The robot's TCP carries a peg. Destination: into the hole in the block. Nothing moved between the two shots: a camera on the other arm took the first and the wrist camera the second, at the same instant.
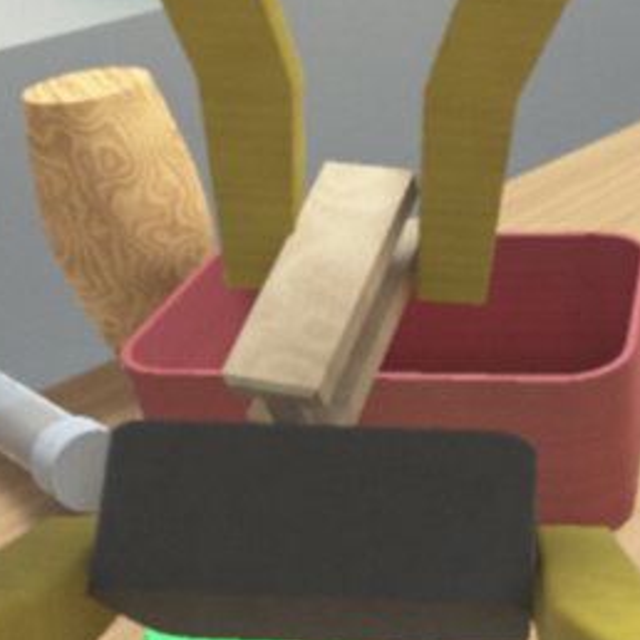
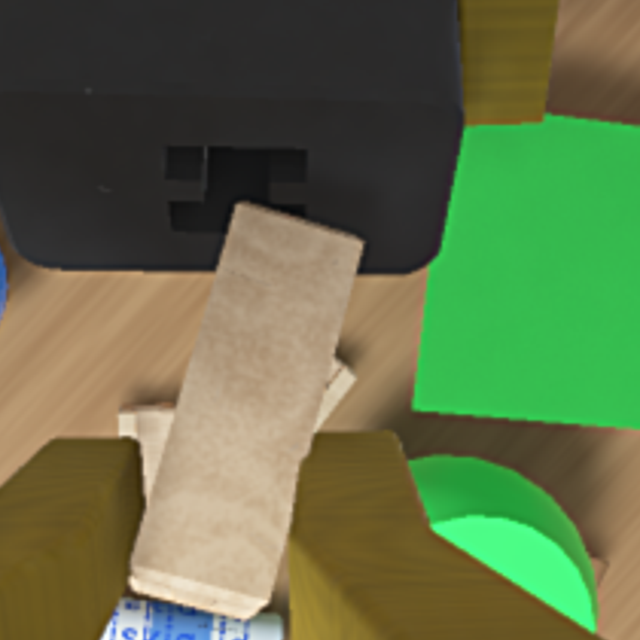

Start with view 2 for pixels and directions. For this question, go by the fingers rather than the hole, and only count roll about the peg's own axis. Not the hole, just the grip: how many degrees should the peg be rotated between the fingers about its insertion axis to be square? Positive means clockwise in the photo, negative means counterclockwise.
-12.0°

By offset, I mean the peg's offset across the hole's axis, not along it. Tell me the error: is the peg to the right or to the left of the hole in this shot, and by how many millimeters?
To the right, 5.4 millimeters

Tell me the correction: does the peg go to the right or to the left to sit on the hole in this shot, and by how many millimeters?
To the left, 5.4 millimeters

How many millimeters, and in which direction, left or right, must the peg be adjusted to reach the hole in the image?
5.4 mm, left

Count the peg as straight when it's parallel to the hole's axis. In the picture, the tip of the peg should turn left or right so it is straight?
left

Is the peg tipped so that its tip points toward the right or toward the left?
Its tip points toward the right.

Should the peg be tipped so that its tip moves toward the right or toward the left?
Its tip should move toward the left.

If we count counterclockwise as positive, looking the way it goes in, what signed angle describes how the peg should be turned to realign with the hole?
9.0°

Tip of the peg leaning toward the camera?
Yes

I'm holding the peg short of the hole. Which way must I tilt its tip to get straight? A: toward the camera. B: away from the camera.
B
